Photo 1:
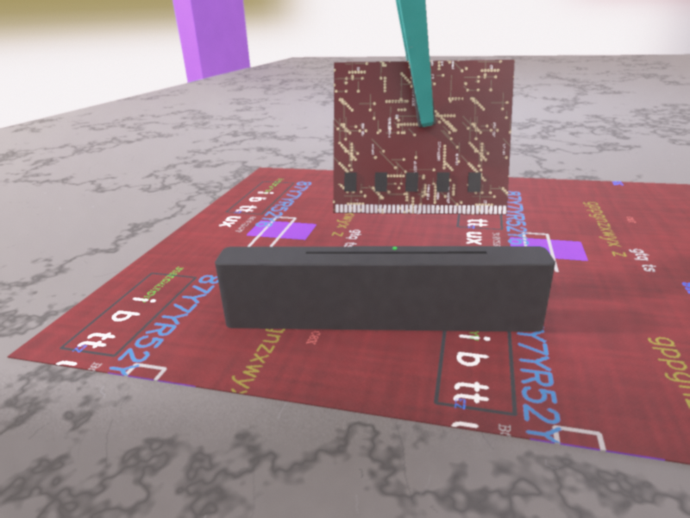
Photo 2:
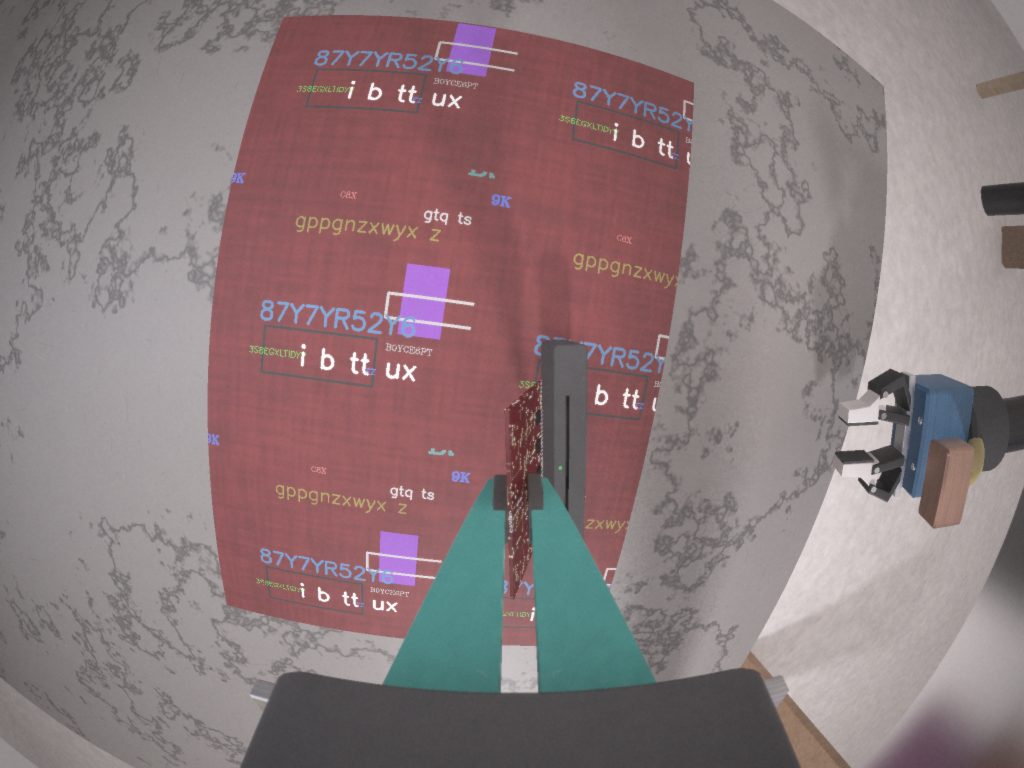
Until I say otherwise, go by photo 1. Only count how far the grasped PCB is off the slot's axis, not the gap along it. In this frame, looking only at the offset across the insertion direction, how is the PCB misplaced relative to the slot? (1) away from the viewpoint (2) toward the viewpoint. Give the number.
1
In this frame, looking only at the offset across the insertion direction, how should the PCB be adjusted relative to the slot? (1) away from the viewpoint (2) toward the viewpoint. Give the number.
2
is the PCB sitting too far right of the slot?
yes
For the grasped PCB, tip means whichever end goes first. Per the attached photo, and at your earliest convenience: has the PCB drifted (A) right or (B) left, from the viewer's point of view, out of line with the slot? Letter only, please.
A
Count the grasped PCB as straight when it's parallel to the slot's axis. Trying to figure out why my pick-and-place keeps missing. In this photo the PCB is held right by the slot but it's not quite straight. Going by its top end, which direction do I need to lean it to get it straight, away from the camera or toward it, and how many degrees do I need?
Toward the camera, 21°
